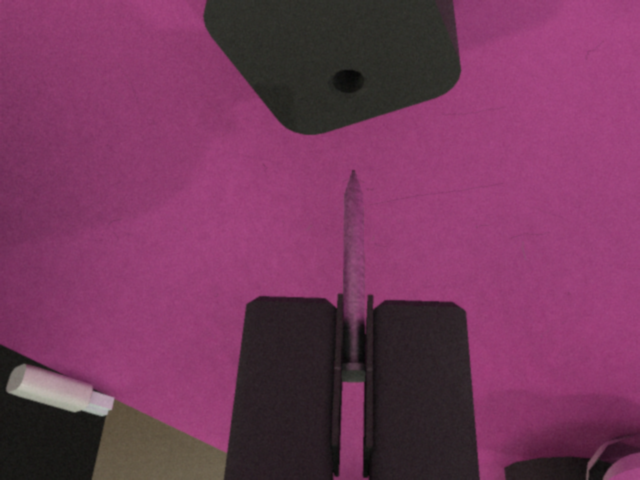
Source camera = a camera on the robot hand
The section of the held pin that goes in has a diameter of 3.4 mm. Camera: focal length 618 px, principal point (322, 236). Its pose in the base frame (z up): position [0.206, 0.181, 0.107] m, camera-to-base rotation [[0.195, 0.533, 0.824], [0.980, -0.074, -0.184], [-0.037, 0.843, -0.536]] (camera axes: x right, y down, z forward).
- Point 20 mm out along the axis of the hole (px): (346, 166)

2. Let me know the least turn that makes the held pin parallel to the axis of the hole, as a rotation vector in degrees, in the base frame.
[0, -6, 0]

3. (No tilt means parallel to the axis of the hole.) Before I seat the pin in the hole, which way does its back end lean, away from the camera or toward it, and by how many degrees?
Away from the camera, by 5.9 degrees.

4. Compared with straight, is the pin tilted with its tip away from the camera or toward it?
It's tilted with its tip toward the camera.

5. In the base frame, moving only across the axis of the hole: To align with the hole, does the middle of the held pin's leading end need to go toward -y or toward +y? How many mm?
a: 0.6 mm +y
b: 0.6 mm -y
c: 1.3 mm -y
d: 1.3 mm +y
c
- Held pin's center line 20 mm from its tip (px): (353, 278)

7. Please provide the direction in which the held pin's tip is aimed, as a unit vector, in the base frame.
[-0.10, 0.00, -0.99]

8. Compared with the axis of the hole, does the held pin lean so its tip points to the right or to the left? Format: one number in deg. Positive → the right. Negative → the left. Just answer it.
-0.8
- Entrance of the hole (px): (348, 84)
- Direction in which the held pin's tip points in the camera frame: [0.02, -0.89, 0.45]
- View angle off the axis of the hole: 43.7°

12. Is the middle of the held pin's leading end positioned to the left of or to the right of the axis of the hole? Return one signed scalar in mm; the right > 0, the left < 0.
1.2

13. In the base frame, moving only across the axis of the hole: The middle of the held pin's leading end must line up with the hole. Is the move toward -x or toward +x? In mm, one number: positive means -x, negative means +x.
-0.3

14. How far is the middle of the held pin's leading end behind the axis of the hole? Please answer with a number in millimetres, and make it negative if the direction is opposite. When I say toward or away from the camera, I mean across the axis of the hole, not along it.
-0.5

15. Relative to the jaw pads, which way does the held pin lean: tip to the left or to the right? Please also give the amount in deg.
1.5° left
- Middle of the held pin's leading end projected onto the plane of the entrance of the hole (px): (354, 82)
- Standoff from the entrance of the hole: 21.3 mm

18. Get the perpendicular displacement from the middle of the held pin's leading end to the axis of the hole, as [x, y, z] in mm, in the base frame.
[0.3, -1.3, 0.0]
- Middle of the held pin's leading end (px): (353, 170)
